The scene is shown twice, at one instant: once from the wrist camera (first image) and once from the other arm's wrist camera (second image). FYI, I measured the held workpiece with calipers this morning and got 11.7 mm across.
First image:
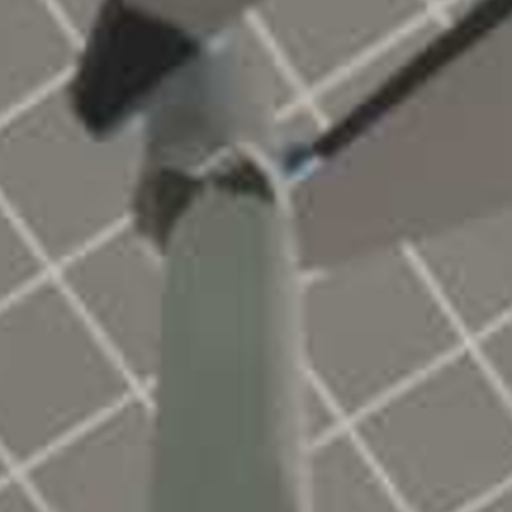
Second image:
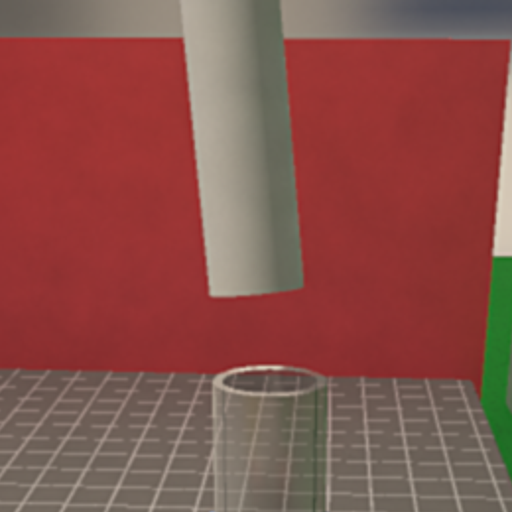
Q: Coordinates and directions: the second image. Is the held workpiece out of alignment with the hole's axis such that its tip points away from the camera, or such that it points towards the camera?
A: Towards

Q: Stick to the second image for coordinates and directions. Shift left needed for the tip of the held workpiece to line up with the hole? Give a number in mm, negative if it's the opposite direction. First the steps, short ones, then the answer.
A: Tip at (256, 290), hole at (269, 380)
Gap along the axis ≈ 11.7 mm
Pushed straight in, it lands at (257, 382)
Its miss has a component of 12.6 px left
Scale that way ≈ 7.8 px/mm
Offset = 12.6 / 7.8 = 1.6 mm
Final answer: -1.6

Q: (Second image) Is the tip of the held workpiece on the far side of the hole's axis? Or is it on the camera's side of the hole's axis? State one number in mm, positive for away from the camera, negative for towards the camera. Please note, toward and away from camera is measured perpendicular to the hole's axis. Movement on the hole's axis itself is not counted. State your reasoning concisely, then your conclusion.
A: The second image: tip at (256, 290), hole at (269, 380)
The first image: tip at (232, 255), hole at (211, 211)
Let g be the gap along the axis, d the offset away from the second image's camera, and s the offset to the right in the second image
s ≈ -1.6 mm
In the second image it looks 11.1 mm out along the axis: 0.97 g + 0.26 d = 11.1
In the first image it looks 1.5 mm across the axis (right is positive): -0.82 d - 0.57 s = 1.5
Solving: g = 11.6 mm, d = -0.7 mm
Final answer: -0.7

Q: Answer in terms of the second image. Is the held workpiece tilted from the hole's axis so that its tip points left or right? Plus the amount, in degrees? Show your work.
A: Tip at (256, 290)
30 mm back along its center line: (233, 35)
If it were straight, that would be at (255, 31)
The difference has a component of 22.9 px left
At about 8.58 px/mm, that's 22.9 / 8.58 = 2.7 mm
Its rear end leans asin(2.7 / 30) = 5° that way, so its tip points right
Final answer: 5 degrees right
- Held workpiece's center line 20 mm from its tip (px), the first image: (231, 356)
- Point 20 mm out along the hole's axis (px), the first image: (215, 273)
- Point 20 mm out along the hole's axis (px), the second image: (269, 222)
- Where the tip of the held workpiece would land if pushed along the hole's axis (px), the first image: (228, 219)

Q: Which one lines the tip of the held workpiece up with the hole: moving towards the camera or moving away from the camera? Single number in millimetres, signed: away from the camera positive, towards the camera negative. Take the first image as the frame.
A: -0.9

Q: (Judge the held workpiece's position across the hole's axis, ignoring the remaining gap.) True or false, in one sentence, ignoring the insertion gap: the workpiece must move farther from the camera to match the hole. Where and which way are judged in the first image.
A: False, it must not move farther from the camera.

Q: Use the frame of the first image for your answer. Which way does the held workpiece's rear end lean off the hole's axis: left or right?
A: Left

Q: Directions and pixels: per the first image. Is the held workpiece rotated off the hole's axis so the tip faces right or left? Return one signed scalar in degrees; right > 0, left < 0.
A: 2
